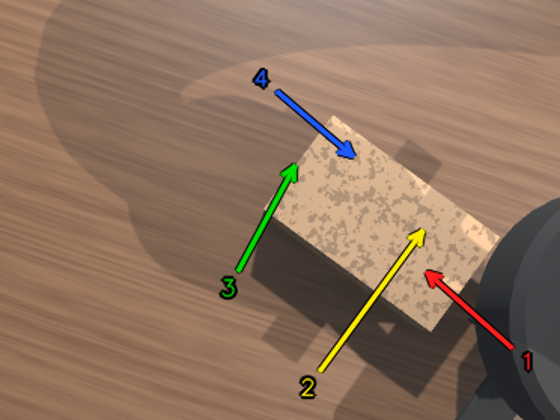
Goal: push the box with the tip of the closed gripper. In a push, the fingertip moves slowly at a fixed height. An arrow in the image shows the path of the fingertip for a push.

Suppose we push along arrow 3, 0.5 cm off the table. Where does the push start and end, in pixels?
From (238, 270) to (294, 166)

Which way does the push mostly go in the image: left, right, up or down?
up

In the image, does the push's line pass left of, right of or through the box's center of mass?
Left of it

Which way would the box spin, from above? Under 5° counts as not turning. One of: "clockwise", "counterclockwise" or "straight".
clockwise
